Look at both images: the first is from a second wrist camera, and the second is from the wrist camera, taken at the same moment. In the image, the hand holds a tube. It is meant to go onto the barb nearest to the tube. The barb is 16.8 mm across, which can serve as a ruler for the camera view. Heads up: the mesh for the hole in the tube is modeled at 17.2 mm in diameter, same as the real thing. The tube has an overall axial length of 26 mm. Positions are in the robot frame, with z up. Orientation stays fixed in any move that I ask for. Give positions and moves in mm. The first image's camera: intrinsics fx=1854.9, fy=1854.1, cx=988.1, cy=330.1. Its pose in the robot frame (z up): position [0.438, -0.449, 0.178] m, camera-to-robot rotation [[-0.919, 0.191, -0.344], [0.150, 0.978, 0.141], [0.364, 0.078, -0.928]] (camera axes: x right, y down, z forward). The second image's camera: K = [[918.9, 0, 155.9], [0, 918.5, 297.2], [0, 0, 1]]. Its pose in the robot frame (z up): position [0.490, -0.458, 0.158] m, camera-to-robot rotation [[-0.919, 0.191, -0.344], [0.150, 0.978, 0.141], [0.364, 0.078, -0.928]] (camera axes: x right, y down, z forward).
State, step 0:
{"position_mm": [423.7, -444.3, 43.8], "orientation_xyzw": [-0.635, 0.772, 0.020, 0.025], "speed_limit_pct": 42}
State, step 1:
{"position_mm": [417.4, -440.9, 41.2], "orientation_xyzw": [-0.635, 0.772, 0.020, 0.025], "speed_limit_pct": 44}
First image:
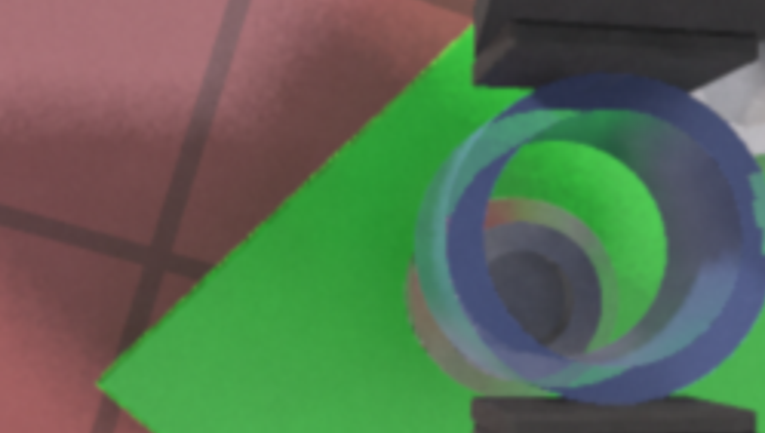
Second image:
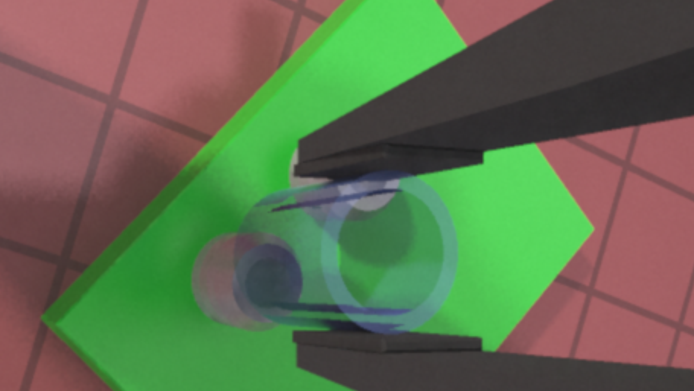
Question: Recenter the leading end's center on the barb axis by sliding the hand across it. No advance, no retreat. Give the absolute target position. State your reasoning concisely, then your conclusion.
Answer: Now at [417.4, -440.9, 41.2]
Move by [3.0, 4.0, 0.0]
x: 417.4 + 3.0 = 420.4
y: -440.9 + 4.0 = -436.9
z: 41.2 + 0.0 = 41.2
Answer: [420.4, -436.9, 41.2]
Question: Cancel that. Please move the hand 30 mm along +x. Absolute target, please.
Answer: [447.4, -440.9, 41.2]
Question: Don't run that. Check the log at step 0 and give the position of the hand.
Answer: [423.7, -444.3, 43.8]
